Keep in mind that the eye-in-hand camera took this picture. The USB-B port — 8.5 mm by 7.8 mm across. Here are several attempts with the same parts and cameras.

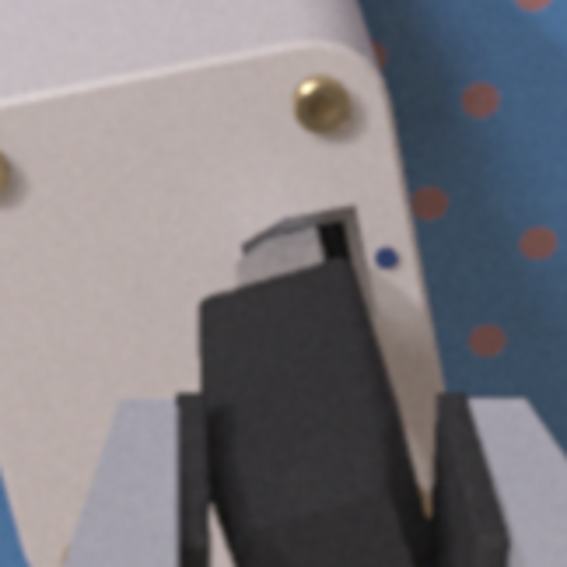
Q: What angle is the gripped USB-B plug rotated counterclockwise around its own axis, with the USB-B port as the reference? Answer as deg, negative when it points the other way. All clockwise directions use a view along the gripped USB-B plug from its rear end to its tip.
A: 6

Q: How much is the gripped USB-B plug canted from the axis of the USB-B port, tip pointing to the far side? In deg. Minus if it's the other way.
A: 4

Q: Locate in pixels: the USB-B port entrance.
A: (307, 271)

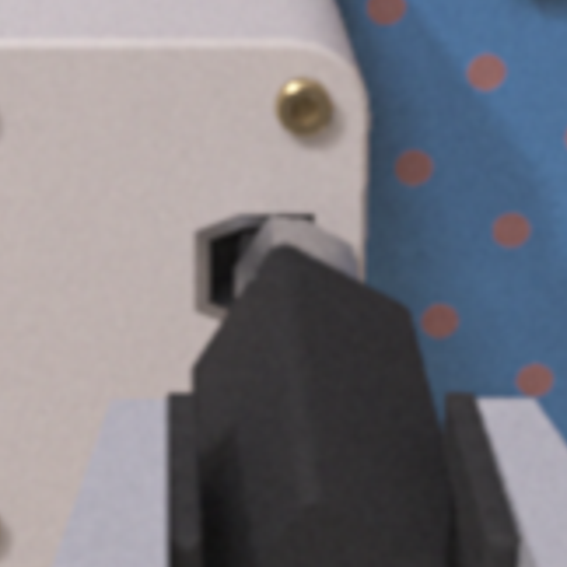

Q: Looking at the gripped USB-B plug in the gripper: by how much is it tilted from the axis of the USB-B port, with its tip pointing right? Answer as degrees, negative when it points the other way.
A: 1

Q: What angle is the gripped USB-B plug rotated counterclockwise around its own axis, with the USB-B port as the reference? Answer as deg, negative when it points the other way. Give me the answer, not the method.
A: -30

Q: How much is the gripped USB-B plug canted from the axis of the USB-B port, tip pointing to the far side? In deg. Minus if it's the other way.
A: -2

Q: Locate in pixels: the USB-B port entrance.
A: (253, 271)

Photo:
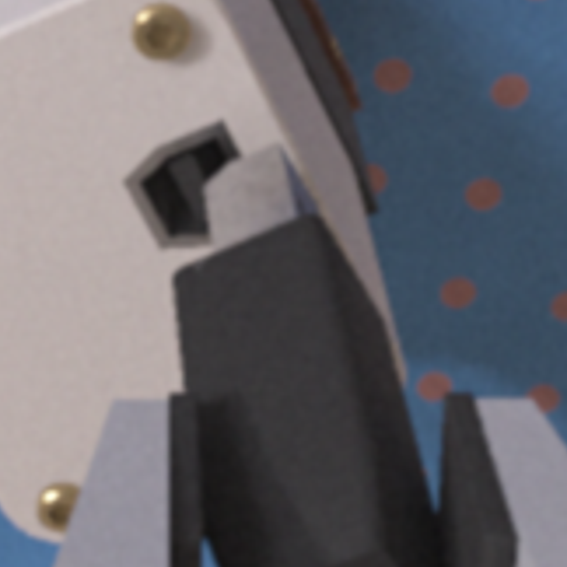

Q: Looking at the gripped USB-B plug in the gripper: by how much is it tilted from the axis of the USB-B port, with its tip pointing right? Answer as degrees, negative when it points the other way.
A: -2

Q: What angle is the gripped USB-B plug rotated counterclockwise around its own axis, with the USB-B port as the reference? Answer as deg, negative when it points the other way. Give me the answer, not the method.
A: 2

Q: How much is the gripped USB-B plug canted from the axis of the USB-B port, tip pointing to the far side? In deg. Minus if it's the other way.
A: -9

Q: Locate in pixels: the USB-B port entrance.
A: (195, 192)

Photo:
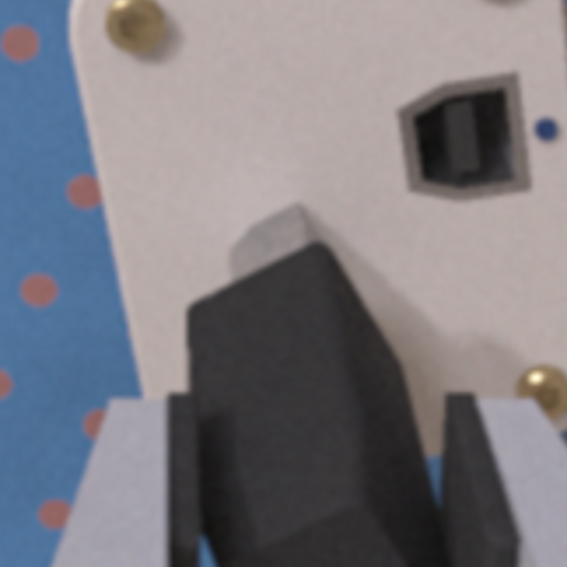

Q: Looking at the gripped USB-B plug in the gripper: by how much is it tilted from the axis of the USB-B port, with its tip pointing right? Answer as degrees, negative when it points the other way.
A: 0

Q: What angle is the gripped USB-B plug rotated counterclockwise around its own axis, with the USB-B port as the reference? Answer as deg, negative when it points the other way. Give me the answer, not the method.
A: 20

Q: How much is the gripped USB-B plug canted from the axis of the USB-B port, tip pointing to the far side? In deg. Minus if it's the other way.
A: 0

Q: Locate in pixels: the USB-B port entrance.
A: (463, 141)

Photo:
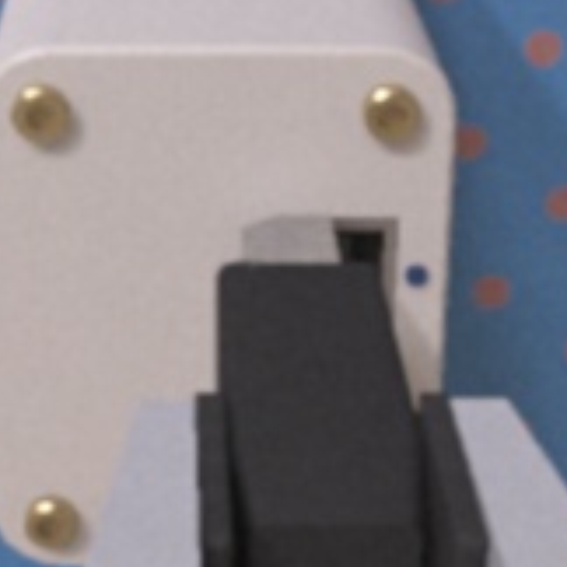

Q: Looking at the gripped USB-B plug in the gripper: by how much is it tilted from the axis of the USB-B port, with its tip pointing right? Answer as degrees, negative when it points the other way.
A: 0

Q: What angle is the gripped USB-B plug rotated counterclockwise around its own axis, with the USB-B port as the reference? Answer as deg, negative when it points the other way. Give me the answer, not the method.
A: 0

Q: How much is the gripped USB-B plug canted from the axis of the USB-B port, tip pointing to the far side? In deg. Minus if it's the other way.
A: 0

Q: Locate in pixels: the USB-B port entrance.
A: (336, 274)

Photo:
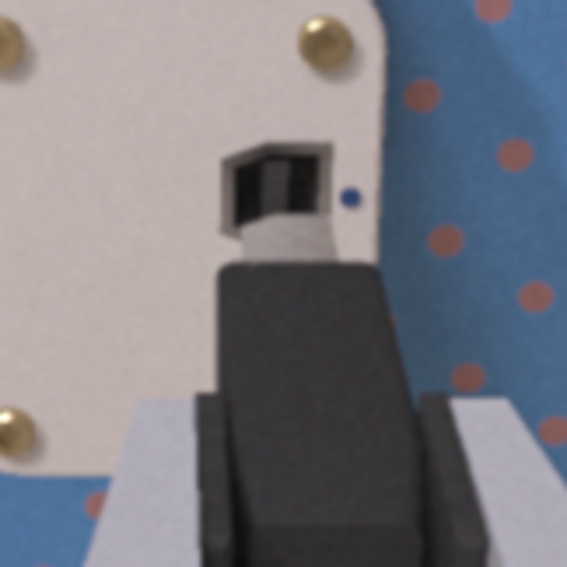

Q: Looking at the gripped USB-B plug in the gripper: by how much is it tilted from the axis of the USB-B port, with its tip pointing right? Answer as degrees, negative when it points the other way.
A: 0

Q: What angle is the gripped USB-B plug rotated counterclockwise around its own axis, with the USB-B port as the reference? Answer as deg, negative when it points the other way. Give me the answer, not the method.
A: 0

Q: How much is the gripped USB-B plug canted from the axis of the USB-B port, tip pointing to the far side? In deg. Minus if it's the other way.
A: 0

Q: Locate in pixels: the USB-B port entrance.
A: (276, 196)

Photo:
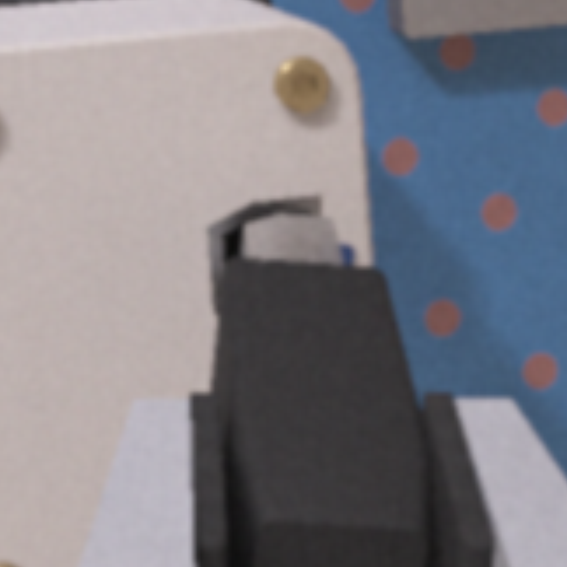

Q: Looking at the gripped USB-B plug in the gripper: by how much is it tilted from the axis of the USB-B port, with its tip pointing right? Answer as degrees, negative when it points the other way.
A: 10

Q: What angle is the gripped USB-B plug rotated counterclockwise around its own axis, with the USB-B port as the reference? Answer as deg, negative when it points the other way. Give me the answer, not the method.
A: -8

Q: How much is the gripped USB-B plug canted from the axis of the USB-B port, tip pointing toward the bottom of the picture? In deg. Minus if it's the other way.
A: -16

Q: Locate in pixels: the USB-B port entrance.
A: (268, 263)

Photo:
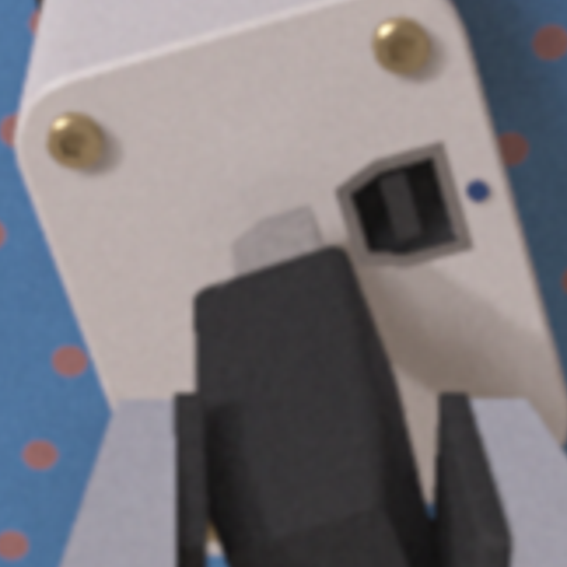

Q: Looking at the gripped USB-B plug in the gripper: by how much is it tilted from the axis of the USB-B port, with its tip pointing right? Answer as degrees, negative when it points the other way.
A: 0

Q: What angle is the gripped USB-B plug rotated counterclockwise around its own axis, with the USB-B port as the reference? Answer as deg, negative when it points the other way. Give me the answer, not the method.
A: 3

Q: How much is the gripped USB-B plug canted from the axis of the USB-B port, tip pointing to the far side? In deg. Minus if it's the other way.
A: 0

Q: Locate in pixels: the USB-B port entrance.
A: (402, 211)
